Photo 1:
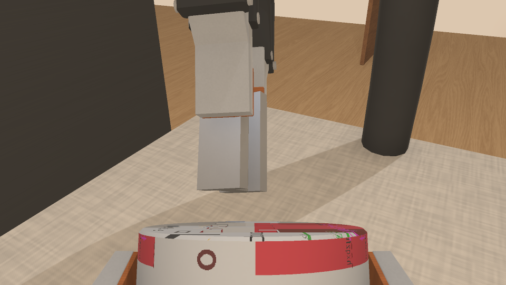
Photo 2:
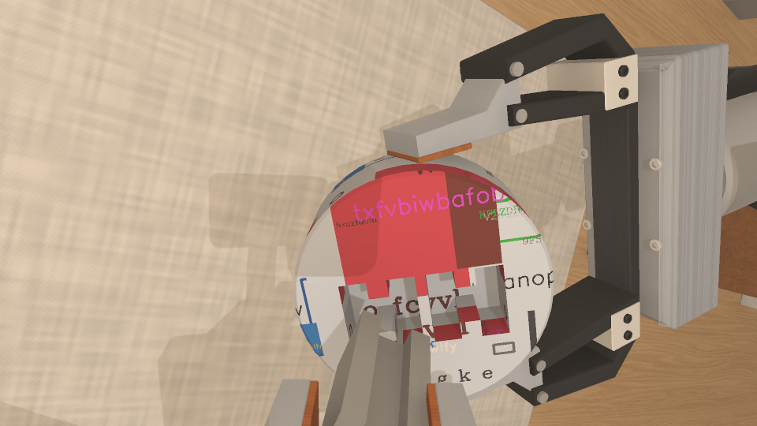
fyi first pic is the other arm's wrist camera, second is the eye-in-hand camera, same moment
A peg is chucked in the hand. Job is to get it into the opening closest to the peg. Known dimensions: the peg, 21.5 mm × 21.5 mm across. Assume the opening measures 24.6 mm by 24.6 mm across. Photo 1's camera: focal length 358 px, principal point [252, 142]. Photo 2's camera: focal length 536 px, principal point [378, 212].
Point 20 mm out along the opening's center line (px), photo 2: [380, 350]
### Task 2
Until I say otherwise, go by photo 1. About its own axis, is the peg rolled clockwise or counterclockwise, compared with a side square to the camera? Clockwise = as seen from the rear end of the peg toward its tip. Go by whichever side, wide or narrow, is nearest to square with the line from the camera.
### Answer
Clockwise
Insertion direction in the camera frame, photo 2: [0.03, -0.33, 0.94]
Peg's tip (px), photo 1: [232, 190]
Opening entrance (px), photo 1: [242, 224]
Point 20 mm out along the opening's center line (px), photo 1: [242, 176]
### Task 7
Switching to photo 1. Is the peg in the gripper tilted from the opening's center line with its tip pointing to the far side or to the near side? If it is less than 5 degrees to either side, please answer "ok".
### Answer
ok
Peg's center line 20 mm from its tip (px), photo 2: [377, 393]
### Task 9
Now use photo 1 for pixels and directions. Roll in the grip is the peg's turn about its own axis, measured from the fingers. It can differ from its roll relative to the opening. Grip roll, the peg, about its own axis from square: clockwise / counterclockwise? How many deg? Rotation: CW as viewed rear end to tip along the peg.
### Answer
21 degrees clockwise
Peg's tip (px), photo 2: [382, 351]
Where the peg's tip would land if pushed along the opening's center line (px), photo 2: [384, 326]
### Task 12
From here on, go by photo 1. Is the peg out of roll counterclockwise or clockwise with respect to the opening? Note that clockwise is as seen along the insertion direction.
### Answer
Clockwise
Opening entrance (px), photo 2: [382, 315]
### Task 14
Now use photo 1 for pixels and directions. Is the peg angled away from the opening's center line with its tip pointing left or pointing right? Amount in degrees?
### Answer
1 degree left
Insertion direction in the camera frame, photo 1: [0.00, 0.99, -0.16]
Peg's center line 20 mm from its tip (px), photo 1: [233, 145]
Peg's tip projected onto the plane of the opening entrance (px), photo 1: [232, 224]
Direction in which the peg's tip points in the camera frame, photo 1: [-0.01, 0.98, -0.21]
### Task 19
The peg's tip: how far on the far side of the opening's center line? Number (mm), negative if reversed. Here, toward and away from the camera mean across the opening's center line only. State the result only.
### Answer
0.2
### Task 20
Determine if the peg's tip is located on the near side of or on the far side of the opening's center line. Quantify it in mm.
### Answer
0.2 mm to the far side
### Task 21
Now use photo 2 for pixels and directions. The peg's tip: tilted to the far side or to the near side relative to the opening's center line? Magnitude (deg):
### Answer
0 degrees
